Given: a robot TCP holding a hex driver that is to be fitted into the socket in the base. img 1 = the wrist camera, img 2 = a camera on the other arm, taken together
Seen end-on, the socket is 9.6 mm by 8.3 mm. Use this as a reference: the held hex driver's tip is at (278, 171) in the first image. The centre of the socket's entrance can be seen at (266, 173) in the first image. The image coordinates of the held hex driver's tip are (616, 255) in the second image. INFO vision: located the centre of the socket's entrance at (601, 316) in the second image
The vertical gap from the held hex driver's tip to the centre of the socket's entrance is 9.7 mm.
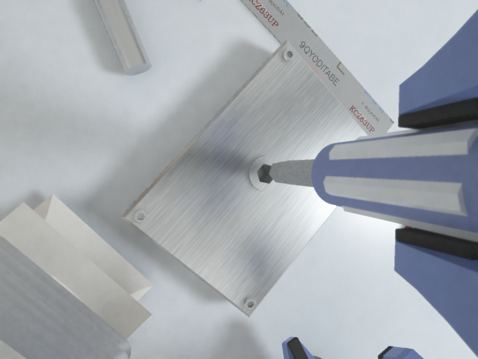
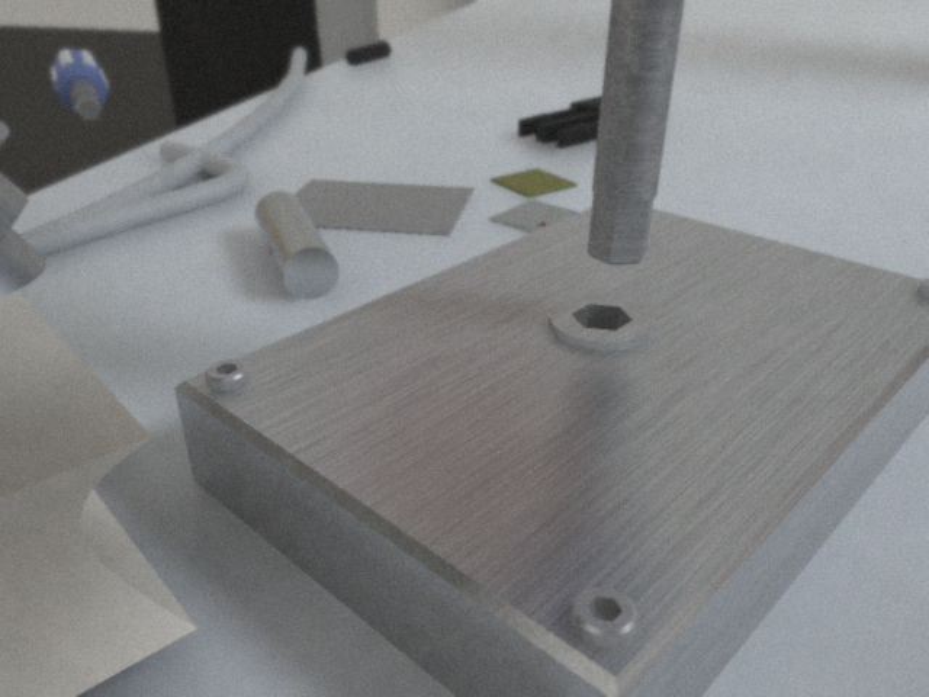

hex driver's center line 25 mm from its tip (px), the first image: (310, 173)
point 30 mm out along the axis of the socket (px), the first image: (297, 177)
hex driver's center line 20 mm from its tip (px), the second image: (632, 121)
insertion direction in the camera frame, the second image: [0.01, 0.87, 0.49]
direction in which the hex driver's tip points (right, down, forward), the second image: [-0.02, 0.88, 0.47]
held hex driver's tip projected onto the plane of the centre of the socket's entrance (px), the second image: (611, 313)
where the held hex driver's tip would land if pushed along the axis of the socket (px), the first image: (269, 171)

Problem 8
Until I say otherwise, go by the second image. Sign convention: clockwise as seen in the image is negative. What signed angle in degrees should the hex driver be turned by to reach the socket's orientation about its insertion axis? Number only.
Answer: -23

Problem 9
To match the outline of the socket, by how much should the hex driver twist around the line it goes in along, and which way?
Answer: Clockwise, 23°.

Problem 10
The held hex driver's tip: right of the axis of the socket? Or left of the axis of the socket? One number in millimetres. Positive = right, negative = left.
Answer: 1.4

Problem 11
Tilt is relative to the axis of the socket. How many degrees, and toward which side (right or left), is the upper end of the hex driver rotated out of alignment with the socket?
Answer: 2° to the right

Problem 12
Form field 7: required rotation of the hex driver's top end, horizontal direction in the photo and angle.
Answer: Left, 2°

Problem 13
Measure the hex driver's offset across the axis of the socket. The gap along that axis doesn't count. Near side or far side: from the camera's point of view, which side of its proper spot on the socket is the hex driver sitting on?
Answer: Far side

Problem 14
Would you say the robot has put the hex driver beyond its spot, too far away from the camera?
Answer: Yes

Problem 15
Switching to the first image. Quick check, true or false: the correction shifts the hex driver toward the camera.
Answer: True

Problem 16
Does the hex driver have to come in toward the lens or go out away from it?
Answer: in

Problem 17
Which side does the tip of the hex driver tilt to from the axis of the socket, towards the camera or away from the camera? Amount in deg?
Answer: 2° towards

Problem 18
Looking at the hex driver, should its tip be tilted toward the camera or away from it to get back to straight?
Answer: away
